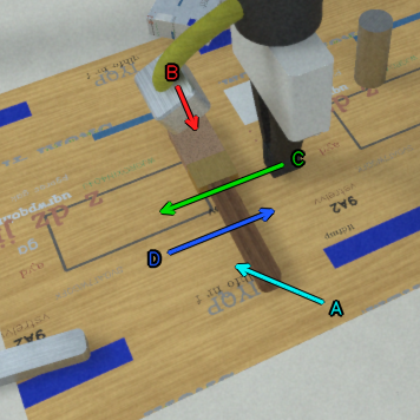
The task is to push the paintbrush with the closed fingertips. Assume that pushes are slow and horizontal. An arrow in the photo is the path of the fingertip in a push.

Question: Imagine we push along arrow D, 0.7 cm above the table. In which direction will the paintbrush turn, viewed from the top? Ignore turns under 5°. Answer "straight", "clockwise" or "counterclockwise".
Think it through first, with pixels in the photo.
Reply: The push goes from (169, 252) to (271, 211).
In the photo, it goes mostly right.
The center of mass is at (220, 188).
The push's line passes below the center of mass.
Pushing right, below the center of mass, turns it counterclockwise.
Answer: counterclockwise
